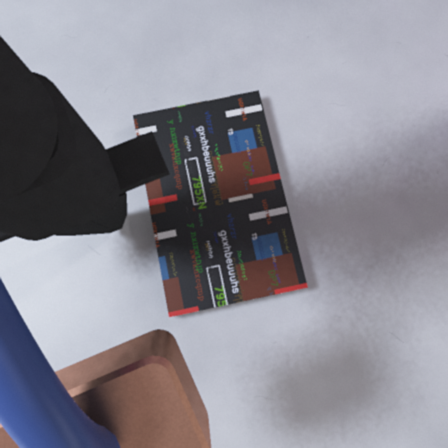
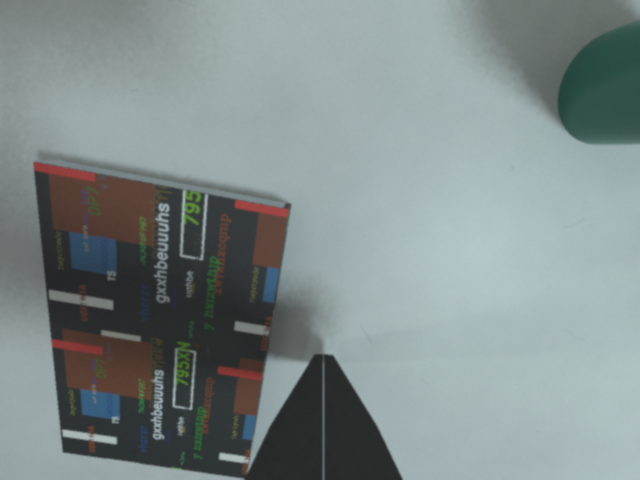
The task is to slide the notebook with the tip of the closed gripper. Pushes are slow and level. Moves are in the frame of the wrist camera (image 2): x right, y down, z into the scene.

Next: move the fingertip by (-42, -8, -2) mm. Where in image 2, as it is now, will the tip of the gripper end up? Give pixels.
(224, 347)

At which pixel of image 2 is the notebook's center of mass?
(165, 340)

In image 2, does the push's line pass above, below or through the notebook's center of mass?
Through it

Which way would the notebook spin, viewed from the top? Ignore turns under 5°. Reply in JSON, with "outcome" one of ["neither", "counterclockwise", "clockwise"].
{"outcome": "neither"}

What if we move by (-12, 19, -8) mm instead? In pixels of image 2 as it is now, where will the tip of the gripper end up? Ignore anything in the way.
(295, 417)
